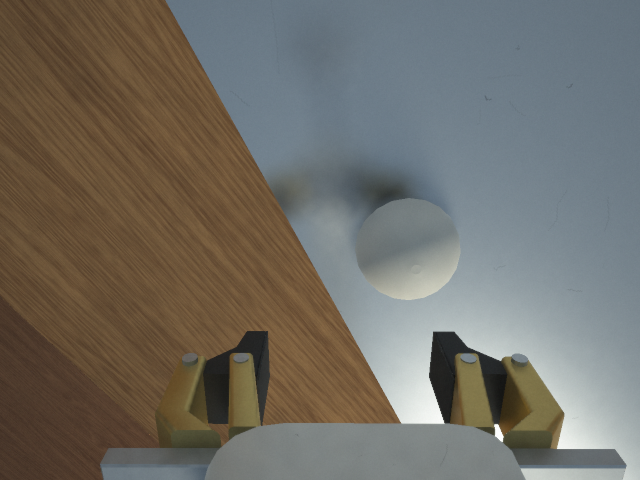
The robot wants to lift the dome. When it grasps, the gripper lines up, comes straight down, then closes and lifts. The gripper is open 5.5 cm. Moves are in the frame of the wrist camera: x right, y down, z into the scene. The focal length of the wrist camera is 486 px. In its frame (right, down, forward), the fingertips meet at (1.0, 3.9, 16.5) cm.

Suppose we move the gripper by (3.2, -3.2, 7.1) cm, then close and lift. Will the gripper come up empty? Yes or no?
No

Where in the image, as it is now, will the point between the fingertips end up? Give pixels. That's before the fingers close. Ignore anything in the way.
(407, 254)

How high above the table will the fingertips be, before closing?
0.4 cm
